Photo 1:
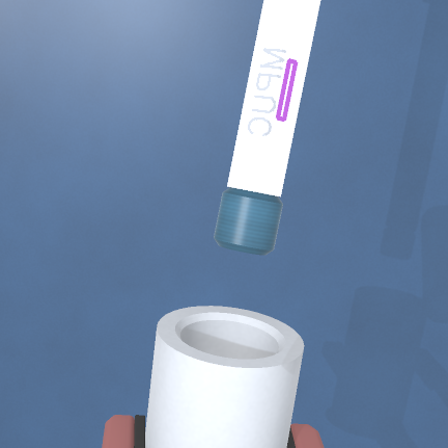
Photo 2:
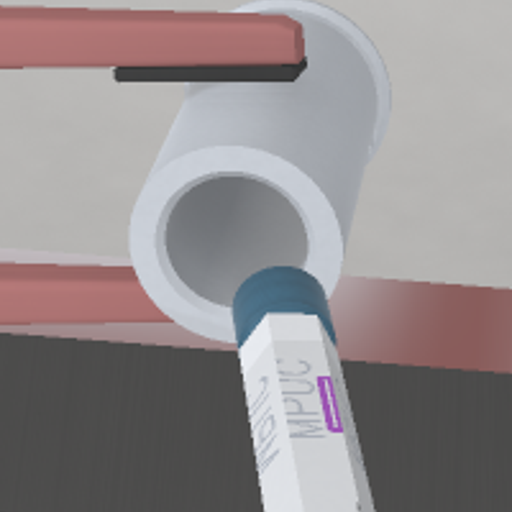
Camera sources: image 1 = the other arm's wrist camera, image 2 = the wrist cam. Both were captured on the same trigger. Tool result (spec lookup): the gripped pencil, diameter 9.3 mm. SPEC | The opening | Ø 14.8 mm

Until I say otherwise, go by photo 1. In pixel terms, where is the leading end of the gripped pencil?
(242, 250)

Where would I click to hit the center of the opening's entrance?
(230, 334)

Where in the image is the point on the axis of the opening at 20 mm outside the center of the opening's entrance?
(248, 204)

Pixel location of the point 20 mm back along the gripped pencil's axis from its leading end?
(268, 118)

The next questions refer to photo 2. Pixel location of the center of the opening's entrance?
(235, 247)

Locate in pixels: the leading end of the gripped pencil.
(278, 302)

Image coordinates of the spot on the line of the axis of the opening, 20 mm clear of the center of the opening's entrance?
(203, 336)

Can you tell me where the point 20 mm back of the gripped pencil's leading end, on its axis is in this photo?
(301, 416)

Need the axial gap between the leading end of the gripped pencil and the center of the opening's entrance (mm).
11

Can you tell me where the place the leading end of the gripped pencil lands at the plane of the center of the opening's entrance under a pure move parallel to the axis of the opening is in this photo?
(293, 253)

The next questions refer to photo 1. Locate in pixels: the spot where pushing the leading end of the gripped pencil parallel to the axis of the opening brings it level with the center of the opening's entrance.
(232, 319)

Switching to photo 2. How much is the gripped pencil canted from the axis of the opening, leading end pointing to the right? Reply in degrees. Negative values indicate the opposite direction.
-14

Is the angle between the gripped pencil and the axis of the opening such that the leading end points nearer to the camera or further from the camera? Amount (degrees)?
0°

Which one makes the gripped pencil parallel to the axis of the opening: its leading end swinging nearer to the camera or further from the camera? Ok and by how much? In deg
0°

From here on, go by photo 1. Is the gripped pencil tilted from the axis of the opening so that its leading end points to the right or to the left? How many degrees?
3° left

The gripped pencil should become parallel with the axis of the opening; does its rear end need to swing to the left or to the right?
Left
